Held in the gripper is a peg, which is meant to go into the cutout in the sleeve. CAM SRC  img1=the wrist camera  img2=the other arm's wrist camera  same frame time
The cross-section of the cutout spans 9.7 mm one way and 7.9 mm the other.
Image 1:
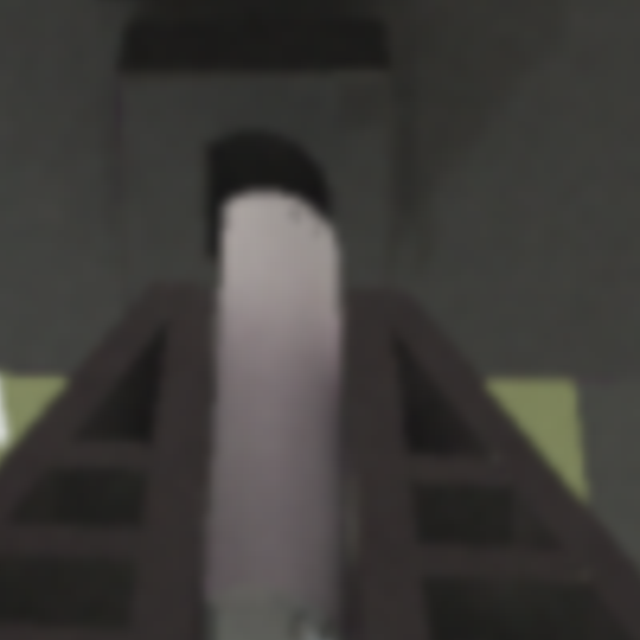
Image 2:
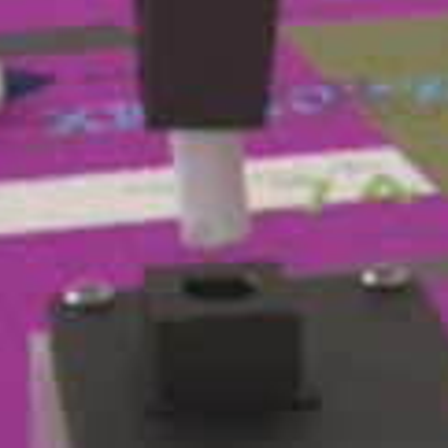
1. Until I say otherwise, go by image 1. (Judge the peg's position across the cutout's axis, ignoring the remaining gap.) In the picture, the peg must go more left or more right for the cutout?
More left
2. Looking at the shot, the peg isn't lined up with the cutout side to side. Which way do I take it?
Left
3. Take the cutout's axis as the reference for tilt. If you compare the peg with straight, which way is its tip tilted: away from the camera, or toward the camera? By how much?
Toward the camera, 6 degrees
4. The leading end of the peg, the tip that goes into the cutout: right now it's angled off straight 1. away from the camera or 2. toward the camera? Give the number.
2
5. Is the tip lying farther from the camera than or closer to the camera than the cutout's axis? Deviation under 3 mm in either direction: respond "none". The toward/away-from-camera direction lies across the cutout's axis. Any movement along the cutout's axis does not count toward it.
none
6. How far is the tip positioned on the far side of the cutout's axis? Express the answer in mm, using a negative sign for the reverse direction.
0.2
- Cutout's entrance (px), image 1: x=255, y=202
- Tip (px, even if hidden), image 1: x=266, y=249
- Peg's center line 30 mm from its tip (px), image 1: x=259, y=555
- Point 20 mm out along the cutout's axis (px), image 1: x=250, y=342
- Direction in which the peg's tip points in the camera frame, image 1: [0.15, -0.39, 0.91]
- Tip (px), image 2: x=217, y=236
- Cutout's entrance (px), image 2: x=219, y=286
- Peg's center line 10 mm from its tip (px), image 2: x=208, y=160
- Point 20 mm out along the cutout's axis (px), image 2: x=217, y=132
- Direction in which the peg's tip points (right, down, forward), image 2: [0.12, 0.98, 0.18]
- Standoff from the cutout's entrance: 6.8 mm
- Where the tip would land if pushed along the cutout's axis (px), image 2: x=218, y=288
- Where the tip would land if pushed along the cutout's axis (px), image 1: x=267, y=205
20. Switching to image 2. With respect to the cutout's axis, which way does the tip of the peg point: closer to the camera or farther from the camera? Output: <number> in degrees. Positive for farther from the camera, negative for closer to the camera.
1
